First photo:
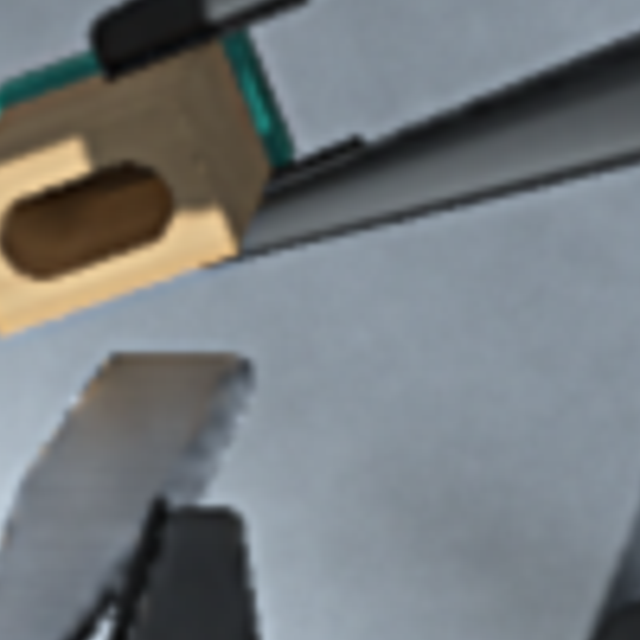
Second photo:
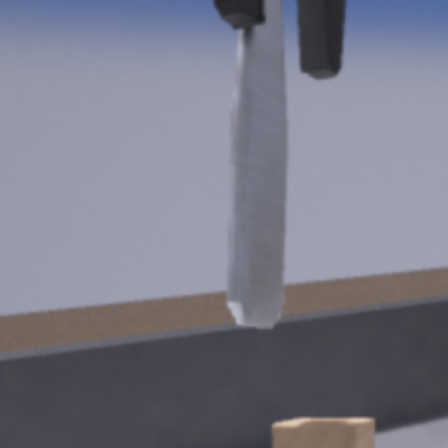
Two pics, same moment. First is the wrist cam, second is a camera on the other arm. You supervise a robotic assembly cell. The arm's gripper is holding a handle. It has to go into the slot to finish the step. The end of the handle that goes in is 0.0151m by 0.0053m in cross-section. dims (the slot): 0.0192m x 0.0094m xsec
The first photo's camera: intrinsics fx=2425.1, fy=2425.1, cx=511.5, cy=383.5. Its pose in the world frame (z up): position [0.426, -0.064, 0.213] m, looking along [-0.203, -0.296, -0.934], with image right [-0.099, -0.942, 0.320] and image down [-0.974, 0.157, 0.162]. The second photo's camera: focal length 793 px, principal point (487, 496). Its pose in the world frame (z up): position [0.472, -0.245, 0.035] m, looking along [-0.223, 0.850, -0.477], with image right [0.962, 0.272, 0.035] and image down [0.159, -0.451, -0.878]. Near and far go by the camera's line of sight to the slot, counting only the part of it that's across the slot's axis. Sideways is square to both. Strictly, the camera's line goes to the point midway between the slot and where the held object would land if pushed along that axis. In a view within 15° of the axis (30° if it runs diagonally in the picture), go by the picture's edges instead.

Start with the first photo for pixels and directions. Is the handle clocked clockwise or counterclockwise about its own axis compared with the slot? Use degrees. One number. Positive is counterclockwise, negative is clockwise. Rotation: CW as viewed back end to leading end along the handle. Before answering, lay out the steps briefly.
Across its leading end, its midline runs from (137, 366) to (230, 368)
Matched to the slot, that would run from (140, 382) to (227, 352)
So it's rolled about 20° clockwise
So: -20
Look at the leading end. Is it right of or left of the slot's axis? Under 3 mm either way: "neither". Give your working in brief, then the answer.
Leading end at (184, 367), slot at (84, 221)
Gap along the axis ≈ 19.9 mm
Pushed straight in, it lands at (208, 305)
Its miss has a component of 148.4 px right
Scale that way ≈ 9.84 px/mm
Offset = 148.4 / 9.84 = 15.1 mm
So: Right
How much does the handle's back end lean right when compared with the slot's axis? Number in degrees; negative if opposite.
-3
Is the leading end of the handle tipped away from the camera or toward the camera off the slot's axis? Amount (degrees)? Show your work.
If it were straight, the handle would be seen about 20° from end-on
It's seen about 17° from end-on
Its back end leans 20 - 17 = 3° toward the camera, so its leading end points away from the camera
So: 3° away
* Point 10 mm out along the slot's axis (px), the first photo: (68, 248)
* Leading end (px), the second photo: (255, 326)
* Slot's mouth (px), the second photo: (327, 420)
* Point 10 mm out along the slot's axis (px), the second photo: (326, 375)
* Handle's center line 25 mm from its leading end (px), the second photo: (258, 200)
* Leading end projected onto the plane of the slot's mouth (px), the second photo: (259, 422)
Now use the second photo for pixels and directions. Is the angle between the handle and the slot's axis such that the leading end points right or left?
Left
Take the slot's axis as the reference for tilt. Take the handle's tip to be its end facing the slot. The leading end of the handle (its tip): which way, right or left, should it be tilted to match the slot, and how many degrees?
Right, 4°
